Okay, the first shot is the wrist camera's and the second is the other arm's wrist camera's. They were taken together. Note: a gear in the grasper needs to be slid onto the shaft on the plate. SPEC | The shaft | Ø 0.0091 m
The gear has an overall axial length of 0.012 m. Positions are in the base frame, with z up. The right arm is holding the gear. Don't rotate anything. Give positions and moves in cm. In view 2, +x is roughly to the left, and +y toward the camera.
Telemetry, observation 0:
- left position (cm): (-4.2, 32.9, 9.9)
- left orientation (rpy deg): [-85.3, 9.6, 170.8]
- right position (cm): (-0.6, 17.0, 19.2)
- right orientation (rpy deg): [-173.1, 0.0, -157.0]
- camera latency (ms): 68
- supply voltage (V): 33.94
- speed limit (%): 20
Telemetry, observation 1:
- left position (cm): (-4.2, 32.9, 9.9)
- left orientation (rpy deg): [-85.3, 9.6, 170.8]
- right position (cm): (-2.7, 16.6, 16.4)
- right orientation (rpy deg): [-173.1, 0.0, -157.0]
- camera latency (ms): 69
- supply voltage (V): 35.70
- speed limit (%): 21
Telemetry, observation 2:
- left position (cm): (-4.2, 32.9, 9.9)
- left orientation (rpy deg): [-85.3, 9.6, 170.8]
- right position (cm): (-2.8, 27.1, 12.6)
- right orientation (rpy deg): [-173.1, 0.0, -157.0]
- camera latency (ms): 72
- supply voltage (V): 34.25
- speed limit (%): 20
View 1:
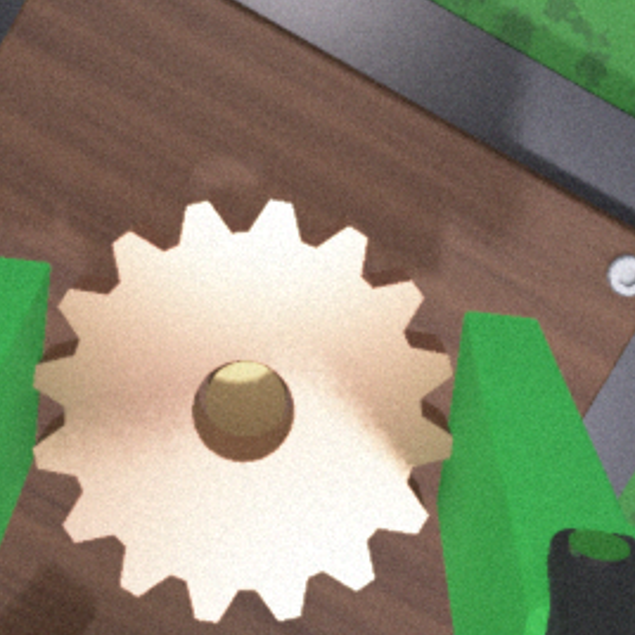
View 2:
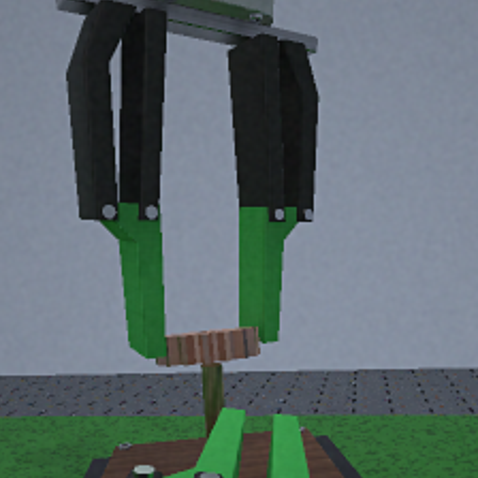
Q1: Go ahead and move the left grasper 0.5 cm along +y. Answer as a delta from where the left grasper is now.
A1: (0.0, 0.5, 0.0)
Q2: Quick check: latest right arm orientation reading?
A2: [-173.1, 0.0, -157.0]
